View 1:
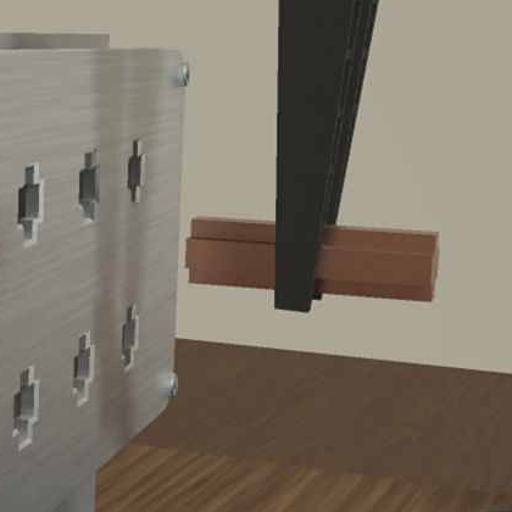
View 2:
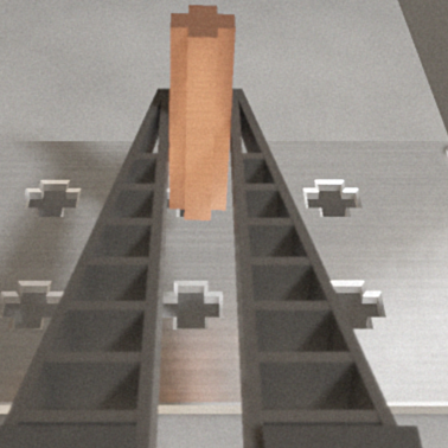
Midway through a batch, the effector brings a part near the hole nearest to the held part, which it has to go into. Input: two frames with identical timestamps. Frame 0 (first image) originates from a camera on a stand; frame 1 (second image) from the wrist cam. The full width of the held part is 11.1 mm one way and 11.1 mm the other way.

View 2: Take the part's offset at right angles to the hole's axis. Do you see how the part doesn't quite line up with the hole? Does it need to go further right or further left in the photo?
It needs to go further left.

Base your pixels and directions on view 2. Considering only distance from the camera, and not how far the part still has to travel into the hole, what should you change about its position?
Move it closer to the camera

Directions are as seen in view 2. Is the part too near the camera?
No

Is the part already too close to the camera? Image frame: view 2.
No
